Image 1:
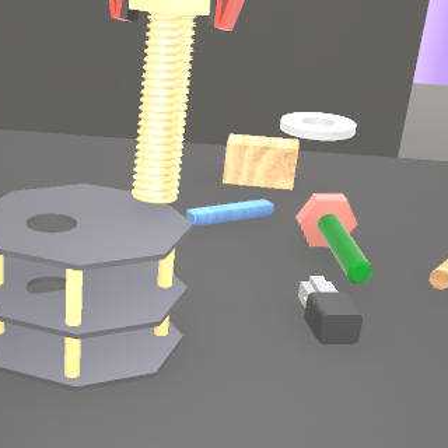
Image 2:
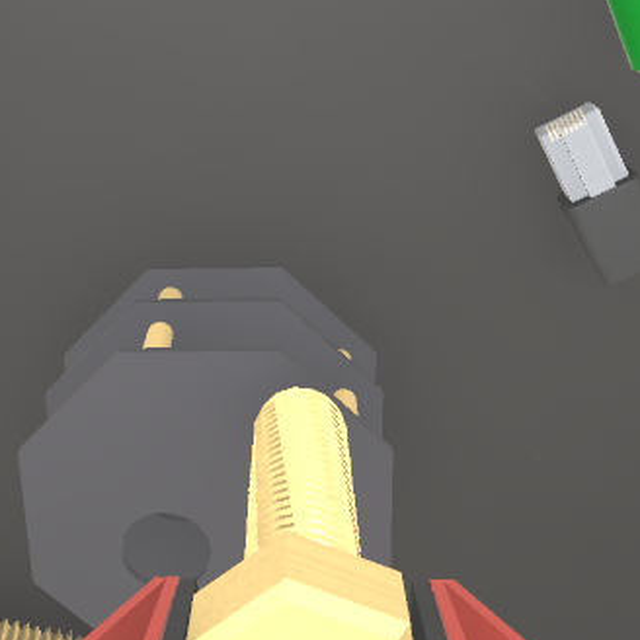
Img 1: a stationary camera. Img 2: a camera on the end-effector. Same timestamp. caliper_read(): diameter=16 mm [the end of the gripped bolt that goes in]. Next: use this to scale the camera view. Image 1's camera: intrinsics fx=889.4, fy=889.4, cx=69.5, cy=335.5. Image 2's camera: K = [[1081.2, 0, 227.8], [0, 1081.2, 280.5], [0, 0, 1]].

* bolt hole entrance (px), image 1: [51, 222]
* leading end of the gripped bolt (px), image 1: [154, 197]
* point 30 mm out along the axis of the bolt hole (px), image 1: [52, 132]
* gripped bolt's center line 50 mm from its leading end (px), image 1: [169, 44]
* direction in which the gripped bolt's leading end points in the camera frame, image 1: [-0.05, 0.91, 0.42]
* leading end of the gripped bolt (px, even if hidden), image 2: [300, 428]
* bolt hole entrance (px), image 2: [166, 551]
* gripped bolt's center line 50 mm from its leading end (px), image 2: [303, 588]
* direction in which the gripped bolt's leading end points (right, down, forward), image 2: [0.06, -0.28, 0.96]
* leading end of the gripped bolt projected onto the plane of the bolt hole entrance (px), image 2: [300, 417]
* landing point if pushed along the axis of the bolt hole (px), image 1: [153, 208]
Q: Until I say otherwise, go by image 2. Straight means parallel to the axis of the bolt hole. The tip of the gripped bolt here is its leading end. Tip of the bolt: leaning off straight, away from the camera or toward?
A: Away
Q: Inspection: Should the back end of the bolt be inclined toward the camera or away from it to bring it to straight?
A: The back end should be inclined 4° away from the camera.
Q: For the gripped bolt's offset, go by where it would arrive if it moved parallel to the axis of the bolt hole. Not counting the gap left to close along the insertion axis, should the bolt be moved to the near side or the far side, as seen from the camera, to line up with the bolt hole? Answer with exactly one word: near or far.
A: far
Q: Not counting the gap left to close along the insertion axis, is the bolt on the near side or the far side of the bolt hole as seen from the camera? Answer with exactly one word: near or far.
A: near
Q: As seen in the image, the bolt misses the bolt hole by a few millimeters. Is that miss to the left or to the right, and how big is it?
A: To the right, 21.7 mm
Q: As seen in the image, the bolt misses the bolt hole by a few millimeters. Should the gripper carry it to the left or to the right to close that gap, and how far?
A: To the left, 21.7 mm
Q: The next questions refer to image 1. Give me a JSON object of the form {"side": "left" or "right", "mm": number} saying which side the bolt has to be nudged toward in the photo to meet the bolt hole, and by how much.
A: {"side": "left", "mm": 34.1}
